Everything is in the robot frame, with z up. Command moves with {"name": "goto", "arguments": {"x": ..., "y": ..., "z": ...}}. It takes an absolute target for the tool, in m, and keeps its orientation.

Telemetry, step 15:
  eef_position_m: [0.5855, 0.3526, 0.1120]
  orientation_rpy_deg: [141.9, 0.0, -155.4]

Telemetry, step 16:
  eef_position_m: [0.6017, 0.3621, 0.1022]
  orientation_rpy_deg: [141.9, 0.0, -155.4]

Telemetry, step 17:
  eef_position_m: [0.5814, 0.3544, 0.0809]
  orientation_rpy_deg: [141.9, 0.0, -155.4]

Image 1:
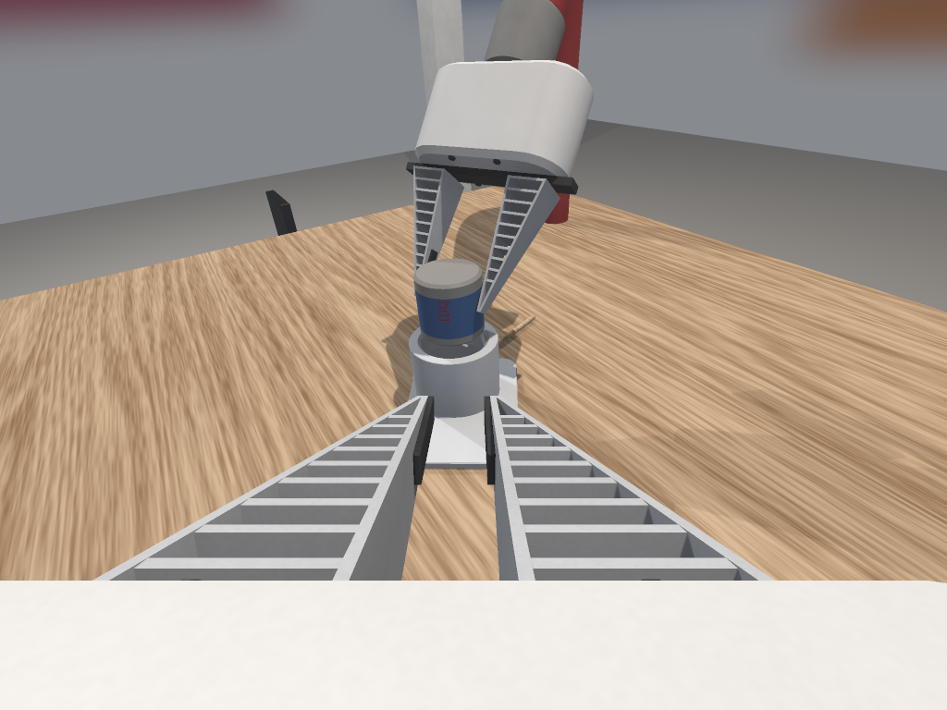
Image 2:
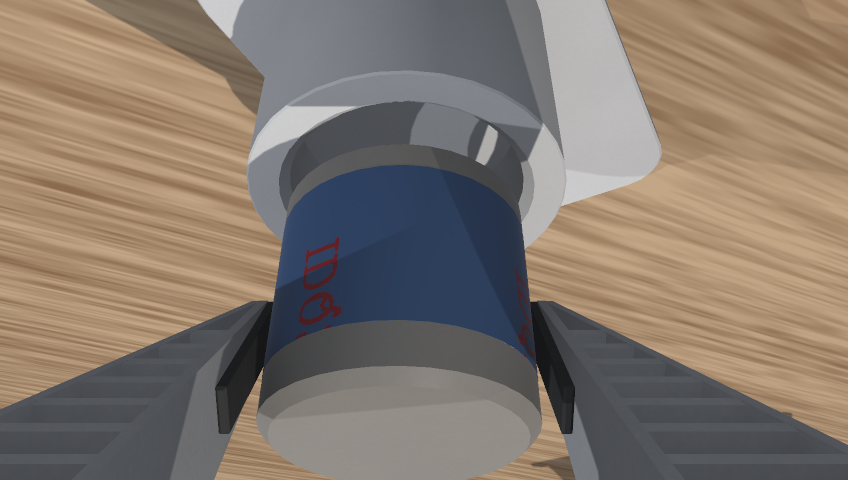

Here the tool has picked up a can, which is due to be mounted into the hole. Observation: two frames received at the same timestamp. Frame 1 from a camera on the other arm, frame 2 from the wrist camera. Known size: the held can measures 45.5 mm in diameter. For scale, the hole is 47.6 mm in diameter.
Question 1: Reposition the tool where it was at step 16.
{"name": "goto", "arguments": {"x": 0.6017, "y": 0.3621, "z": 0.1022}}
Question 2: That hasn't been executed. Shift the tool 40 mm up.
{"name": "goto", "arguments": {"x": 0.5814, "y": 0.3544, "z": 0.1209}}
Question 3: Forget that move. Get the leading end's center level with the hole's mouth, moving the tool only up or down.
{"name": "goto", "arguments": {"x": 0.5814, "y": 0.3544, "z": 0.0747}}
